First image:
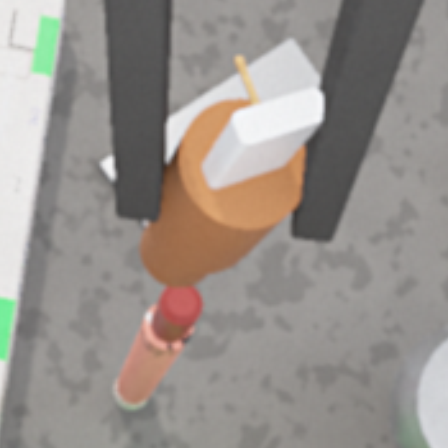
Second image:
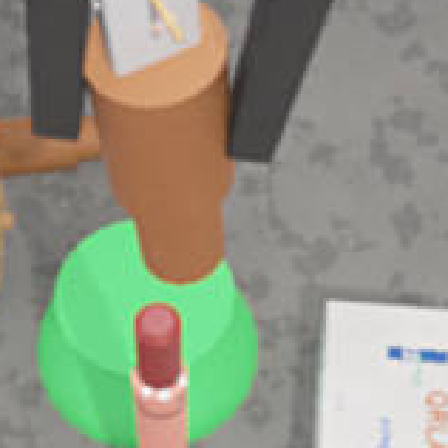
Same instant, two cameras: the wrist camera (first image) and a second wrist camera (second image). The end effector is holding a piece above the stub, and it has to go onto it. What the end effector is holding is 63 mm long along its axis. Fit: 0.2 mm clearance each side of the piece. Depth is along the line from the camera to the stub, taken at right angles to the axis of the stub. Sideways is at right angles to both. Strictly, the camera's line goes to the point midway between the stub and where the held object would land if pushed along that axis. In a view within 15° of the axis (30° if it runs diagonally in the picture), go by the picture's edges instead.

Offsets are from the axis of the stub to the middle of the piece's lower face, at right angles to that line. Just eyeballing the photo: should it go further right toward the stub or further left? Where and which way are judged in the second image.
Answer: It should go further left.

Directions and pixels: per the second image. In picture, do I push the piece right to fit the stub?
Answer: No

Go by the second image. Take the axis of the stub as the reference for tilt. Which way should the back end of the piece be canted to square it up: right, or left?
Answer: It should be canted right.

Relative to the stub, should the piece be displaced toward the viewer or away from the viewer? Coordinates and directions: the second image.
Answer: Away from the viewer
